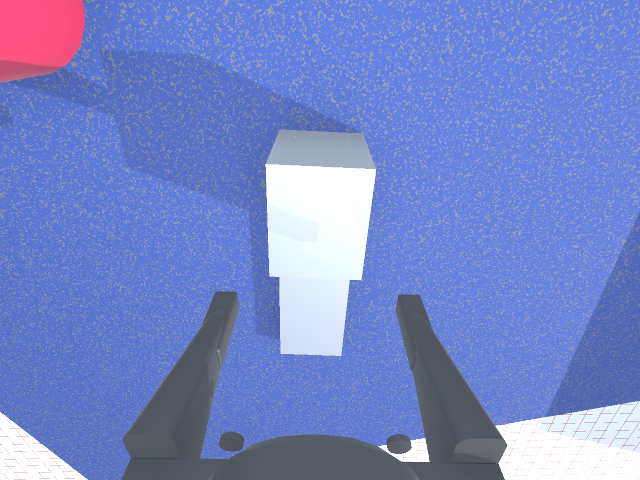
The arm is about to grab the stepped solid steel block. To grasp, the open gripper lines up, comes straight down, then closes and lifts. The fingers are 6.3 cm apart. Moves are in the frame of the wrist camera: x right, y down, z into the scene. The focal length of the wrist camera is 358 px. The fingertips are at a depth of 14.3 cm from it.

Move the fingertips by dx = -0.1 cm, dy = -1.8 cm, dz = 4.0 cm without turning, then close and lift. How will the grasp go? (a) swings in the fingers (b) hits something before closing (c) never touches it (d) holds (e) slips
d

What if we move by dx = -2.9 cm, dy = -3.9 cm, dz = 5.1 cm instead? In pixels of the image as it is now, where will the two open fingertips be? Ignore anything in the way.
[206, 213] and [323, 215]

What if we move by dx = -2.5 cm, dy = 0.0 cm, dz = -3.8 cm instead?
[123, 322] and [338, 325]
